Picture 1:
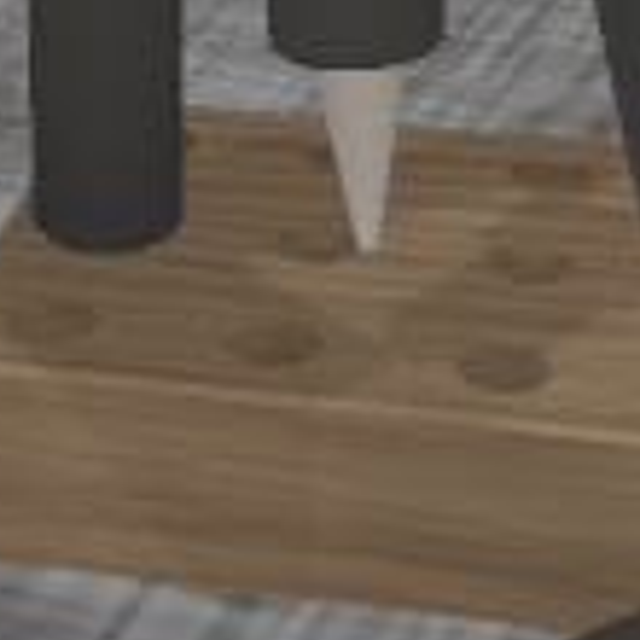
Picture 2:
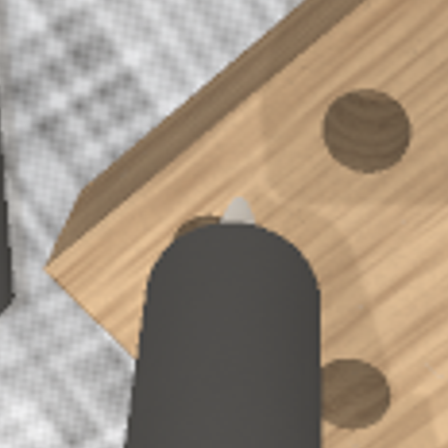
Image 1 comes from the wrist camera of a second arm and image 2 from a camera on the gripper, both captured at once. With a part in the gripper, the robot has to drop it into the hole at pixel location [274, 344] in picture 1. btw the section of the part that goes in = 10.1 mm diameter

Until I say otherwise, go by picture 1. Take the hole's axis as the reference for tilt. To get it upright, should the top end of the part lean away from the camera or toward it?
toward
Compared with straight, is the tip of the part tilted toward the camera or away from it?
The tip is tilted 5.2° toward the camera.
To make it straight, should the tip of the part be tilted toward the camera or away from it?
The tip should be tilted 5.2° away from the camera.
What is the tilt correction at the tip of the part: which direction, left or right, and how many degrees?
Left, 3.9°
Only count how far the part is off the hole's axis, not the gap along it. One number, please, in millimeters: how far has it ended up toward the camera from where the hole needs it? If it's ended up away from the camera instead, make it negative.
+8.5 mm
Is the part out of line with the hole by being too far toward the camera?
Yes
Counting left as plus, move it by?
9.8 mm
